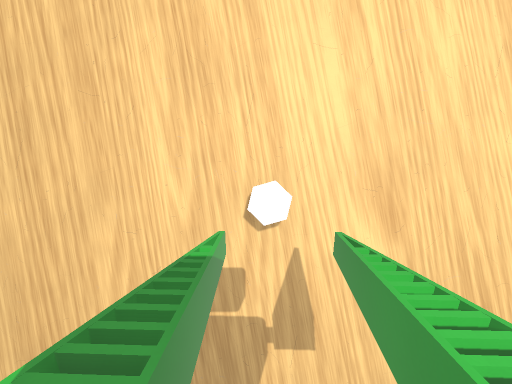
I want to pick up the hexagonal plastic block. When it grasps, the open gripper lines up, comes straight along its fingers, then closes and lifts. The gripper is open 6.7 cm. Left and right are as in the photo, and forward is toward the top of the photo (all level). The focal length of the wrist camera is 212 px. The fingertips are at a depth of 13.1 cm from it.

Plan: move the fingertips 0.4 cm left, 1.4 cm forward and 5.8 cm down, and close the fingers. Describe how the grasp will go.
It's held firmly, and lifts cleanly.

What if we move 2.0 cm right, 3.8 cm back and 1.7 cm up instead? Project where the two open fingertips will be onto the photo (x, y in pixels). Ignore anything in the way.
(256, 319) and (382, 322)

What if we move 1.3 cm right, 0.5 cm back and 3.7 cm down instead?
(250, 238) and (335, 239)

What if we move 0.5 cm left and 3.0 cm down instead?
(225, 233) and (313, 234)

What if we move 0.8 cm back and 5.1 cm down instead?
(236, 237) and (314, 238)
